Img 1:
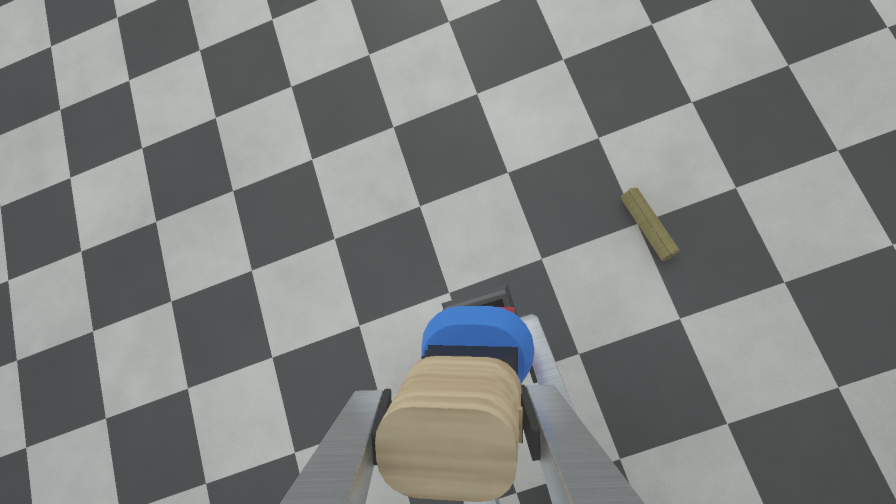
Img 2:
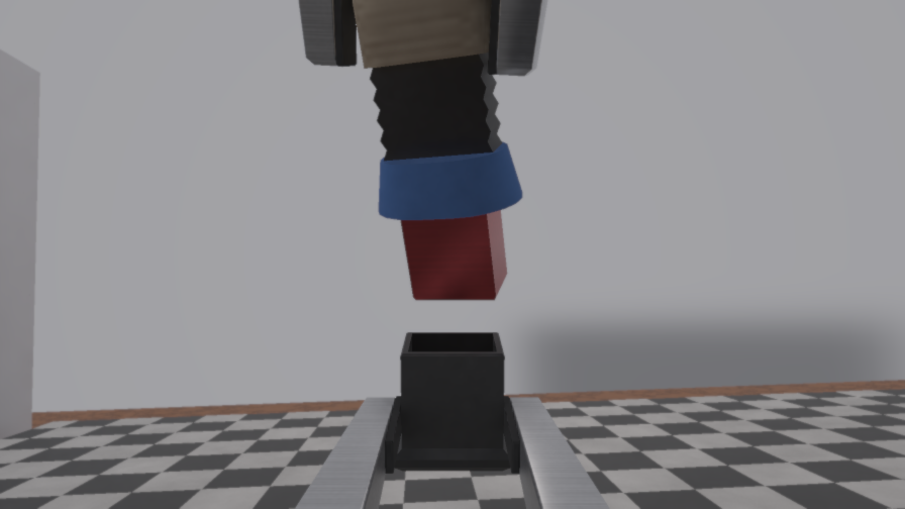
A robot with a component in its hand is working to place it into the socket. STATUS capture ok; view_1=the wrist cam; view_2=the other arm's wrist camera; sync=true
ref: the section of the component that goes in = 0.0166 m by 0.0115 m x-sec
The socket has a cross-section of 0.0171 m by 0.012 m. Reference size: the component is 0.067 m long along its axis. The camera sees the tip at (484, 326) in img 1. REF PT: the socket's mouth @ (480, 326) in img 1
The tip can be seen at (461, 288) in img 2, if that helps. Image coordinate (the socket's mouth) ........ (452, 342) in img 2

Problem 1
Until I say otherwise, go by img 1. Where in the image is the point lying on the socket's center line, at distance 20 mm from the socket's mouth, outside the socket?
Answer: (477, 335)

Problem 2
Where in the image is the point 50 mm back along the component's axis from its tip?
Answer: (459, 408)

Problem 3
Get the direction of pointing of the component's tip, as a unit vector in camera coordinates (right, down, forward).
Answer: [0.16, -0.19, 0.97]

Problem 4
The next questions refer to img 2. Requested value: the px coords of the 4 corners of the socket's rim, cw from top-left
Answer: (412, 333), (492, 333), (497, 352), (407, 352)

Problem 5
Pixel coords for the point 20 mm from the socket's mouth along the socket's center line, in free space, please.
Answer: (452, 244)

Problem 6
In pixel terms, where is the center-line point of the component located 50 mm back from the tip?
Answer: (426, 22)

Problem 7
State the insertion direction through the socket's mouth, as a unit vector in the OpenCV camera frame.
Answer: [0.00, 0.99, 0.16]

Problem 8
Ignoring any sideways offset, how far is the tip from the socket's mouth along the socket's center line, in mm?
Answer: 10.9 mm

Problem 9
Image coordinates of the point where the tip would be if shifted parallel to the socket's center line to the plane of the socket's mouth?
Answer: (461, 341)

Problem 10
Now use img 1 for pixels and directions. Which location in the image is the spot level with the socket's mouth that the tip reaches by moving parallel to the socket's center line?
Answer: (485, 321)

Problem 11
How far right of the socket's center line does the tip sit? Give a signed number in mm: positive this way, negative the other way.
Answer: +1.5

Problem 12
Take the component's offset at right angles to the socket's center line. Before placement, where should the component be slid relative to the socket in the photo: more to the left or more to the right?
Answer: It should be slid more to the left.

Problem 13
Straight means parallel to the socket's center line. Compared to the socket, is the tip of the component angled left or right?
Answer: Right.

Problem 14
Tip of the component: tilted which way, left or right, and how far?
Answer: 4° to the right

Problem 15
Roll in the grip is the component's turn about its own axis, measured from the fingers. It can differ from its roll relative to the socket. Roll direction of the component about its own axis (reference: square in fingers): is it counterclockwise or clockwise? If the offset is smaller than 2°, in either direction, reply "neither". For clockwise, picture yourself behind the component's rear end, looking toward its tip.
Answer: neither

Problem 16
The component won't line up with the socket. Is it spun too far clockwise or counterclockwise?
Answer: It's spun 16° too far clockwise.

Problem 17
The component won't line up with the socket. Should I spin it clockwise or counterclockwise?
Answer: Spin it 16° counterclockwise.

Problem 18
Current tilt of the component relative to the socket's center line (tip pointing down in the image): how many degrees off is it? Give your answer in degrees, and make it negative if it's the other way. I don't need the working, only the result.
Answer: -12

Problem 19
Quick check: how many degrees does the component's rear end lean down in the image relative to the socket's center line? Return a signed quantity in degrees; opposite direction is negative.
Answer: +12

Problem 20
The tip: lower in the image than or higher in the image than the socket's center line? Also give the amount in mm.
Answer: higher, 1.3 mm

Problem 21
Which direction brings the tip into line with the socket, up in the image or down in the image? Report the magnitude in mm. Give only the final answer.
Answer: down, 1.3 mm

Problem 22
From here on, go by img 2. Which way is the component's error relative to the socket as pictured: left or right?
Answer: Right

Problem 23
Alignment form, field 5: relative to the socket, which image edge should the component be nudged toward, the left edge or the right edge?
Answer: Left edge
